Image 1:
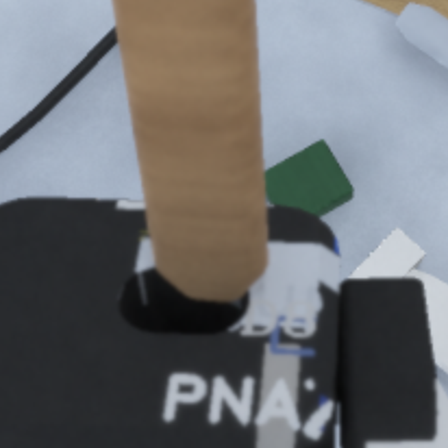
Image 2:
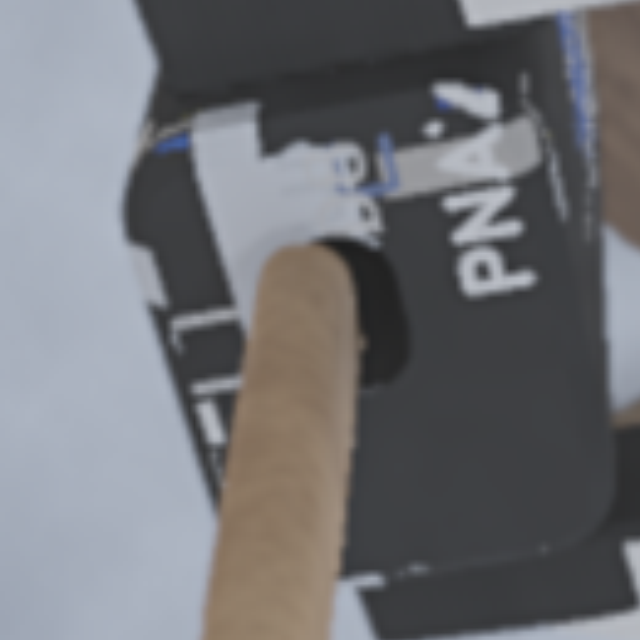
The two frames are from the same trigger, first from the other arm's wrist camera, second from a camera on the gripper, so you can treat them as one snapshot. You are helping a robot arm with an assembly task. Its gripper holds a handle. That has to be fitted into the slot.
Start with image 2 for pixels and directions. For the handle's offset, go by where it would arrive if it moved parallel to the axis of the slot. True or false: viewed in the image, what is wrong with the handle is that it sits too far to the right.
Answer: False
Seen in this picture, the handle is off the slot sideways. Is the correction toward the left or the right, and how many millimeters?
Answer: Toward the right, 2.7 mm
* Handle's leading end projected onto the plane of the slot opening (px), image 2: x=313, y=286
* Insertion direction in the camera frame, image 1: [0.01, 0.66, 0.75]
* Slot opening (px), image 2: x=348, y=314
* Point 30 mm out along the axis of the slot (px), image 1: x=152, y=64
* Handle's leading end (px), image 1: x=213, y=284
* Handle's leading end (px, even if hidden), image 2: x=313, y=287
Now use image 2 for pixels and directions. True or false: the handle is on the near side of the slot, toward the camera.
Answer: True
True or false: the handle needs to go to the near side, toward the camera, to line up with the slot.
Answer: False
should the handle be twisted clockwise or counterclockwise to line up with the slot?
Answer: counterclockwise
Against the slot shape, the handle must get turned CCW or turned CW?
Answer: CCW
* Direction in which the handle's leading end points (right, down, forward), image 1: [0.01, 0.66, 0.75]
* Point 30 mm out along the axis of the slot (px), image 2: x=323, y=537
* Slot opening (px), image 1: x=184, y=299
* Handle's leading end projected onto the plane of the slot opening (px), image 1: x=214, y=285
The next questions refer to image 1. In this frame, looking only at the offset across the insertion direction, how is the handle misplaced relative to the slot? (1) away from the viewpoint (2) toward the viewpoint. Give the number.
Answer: 1
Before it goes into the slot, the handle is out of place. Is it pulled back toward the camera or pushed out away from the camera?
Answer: Pushed out
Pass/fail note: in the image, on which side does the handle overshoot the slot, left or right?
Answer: Right
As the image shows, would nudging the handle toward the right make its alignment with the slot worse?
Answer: Yes
